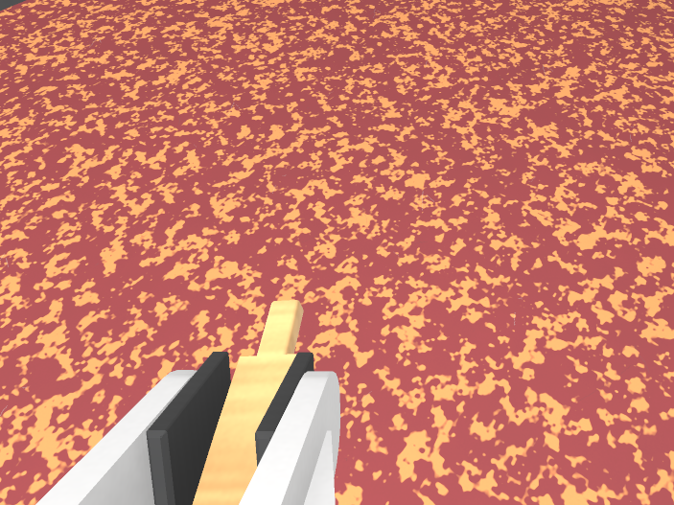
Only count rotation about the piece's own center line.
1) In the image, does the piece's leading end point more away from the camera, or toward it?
away
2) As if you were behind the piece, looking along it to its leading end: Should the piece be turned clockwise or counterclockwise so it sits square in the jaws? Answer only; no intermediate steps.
clockwise
